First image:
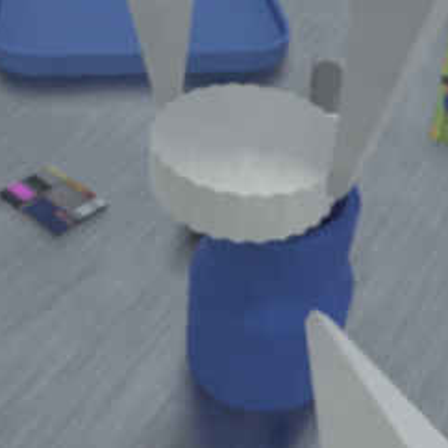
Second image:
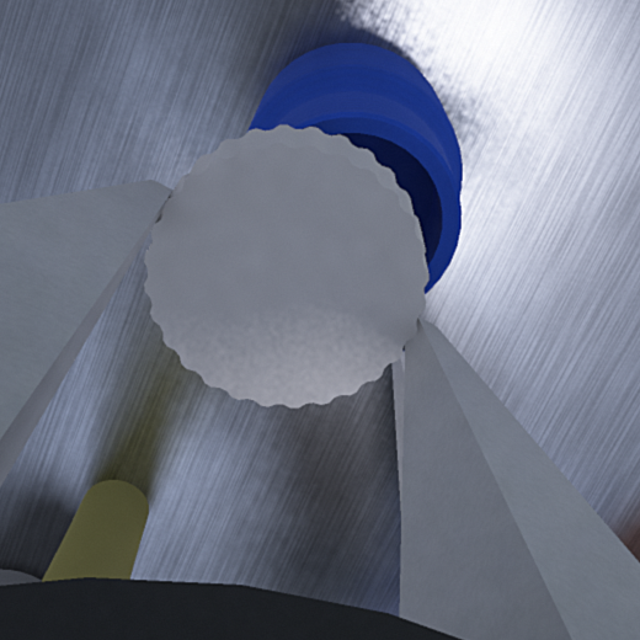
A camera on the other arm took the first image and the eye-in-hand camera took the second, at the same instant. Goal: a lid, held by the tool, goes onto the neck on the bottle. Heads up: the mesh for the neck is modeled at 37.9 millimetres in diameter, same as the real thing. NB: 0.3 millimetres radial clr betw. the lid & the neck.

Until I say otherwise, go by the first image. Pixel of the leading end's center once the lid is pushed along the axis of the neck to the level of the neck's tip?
(241, 194)
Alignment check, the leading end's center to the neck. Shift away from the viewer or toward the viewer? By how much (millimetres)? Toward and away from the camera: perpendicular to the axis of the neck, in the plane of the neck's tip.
4.2 mm away
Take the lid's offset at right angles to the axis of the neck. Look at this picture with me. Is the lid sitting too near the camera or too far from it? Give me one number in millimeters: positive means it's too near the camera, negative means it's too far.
+4.2 mm
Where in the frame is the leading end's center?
(243, 179)
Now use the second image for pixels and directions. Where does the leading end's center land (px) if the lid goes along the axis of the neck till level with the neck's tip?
(292, 244)
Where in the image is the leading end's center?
(291, 254)
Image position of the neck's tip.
(352, 221)
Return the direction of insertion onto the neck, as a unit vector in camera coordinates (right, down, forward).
[-0.02, -0.33, 0.94]
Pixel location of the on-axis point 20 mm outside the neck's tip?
(352, 262)
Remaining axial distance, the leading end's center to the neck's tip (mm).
4.7 mm
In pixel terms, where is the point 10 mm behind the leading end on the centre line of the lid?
(287, 275)
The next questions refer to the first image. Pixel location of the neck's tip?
(284, 189)
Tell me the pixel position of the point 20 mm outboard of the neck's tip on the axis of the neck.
(295, 120)
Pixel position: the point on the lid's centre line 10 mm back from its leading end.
(246, 144)
